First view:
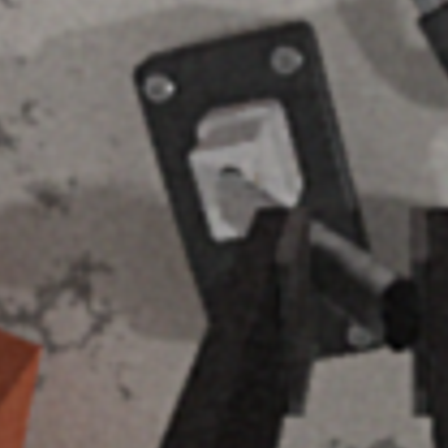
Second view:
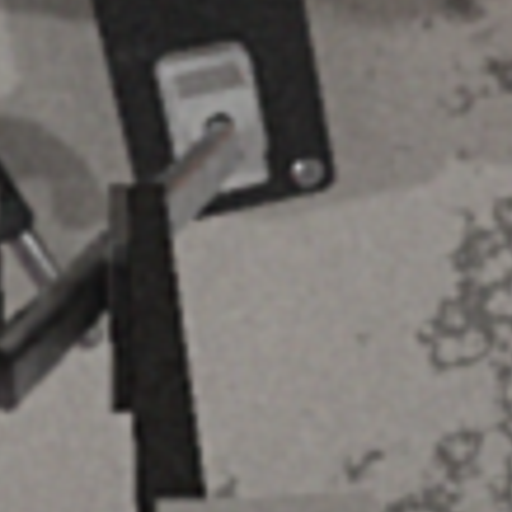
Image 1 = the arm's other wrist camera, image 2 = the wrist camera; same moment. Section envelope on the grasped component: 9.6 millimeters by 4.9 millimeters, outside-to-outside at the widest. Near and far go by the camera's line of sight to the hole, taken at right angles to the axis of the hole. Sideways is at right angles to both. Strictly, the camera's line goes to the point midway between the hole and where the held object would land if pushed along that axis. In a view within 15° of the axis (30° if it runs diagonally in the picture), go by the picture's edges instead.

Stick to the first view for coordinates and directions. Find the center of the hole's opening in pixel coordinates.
[233, 191]

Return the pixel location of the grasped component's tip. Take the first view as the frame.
[231, 198]

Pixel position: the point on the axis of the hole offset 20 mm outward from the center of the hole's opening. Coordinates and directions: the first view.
[212, 234]

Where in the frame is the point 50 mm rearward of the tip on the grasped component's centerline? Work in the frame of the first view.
[346, 278]

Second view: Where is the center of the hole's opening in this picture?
[222, 141]

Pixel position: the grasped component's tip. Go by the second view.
[224, 147]

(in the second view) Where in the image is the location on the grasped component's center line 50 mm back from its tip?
[67, 309]

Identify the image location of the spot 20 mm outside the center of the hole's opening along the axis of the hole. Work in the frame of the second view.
[236, 186]

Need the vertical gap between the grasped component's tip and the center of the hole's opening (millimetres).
3.1 mm

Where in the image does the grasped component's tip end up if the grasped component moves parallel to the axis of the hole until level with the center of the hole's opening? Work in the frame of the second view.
[222, 141]

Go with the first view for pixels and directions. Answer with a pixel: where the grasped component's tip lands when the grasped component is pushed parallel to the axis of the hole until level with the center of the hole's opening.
[234, 191]

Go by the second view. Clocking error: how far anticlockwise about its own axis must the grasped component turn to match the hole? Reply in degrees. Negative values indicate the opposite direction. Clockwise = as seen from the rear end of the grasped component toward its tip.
12

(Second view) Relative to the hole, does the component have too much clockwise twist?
Yes.

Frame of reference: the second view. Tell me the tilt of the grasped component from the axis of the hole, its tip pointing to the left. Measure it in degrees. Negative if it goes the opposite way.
-29
